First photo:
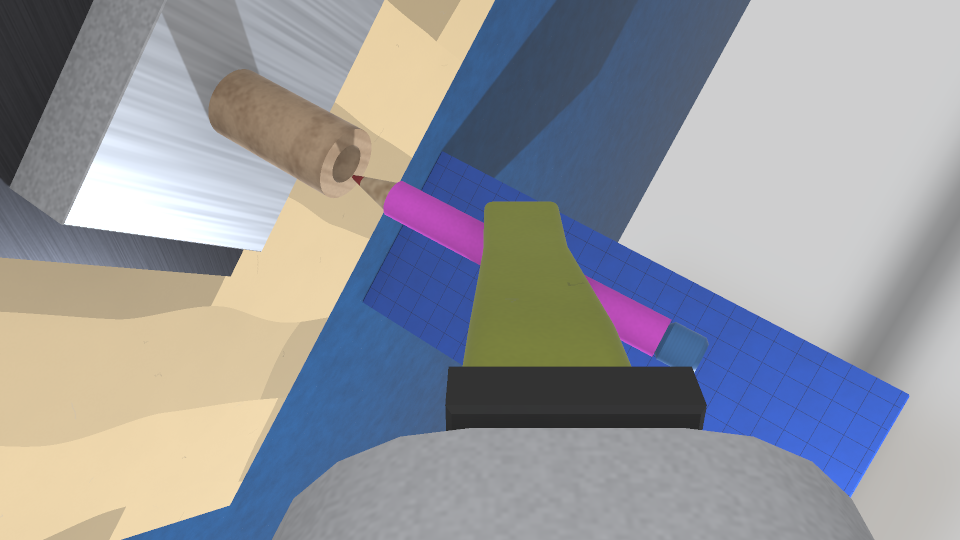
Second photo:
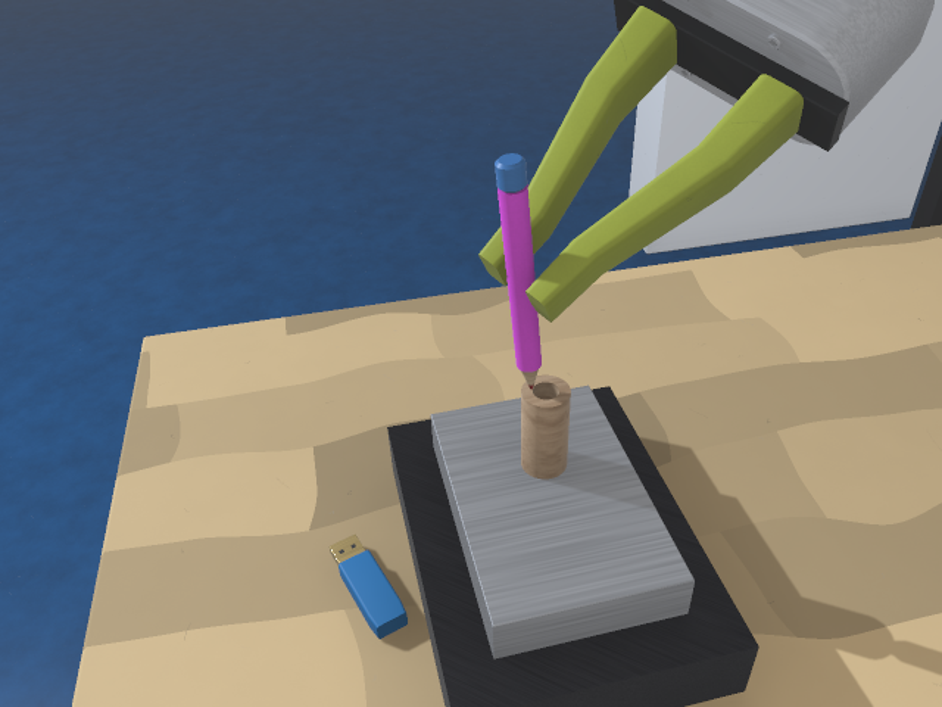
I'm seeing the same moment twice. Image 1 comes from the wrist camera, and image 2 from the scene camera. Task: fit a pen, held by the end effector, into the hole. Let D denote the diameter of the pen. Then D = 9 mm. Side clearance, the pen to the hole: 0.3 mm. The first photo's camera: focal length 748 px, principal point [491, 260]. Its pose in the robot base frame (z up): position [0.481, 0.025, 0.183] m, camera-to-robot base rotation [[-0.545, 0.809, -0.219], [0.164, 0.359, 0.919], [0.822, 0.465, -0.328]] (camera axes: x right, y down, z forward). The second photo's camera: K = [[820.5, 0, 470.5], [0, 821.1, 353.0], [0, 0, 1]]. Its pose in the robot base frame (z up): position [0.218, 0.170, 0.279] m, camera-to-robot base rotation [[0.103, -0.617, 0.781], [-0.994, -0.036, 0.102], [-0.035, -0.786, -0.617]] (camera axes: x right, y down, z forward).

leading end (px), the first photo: [353, 176]
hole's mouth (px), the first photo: [346, 164]
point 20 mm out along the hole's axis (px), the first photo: [413, 201]
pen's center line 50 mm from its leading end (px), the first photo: [533, 270]
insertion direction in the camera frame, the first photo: [-0.82, -0.47, 0.33]
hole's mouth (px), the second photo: [546, 390]
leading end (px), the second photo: [531, 388]
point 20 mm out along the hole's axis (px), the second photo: [547, 346]
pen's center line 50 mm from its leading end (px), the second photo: [520, 274]
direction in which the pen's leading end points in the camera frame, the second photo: [0.12, 0.76, 0.64]
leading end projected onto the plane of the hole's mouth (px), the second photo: [531, 389]
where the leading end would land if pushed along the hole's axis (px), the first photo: [352, 176]

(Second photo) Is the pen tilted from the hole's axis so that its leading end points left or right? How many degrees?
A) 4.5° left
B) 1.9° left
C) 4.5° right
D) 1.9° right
C

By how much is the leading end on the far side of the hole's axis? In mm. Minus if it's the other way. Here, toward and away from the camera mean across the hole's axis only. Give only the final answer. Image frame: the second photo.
+1

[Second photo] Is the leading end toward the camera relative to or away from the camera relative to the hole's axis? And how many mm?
away, 1 mm

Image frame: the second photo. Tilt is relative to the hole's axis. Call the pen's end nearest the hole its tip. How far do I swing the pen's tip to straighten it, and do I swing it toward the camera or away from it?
2.6°, toward the camera

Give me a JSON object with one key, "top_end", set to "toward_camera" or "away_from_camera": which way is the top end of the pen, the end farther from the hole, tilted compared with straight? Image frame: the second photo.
{"top_end": "toward_camera"}

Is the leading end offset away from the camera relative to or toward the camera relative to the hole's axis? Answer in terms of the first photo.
away

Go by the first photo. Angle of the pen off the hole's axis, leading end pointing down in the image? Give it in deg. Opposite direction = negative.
+1.5

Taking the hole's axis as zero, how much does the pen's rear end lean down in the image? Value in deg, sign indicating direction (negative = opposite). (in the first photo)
-1.5
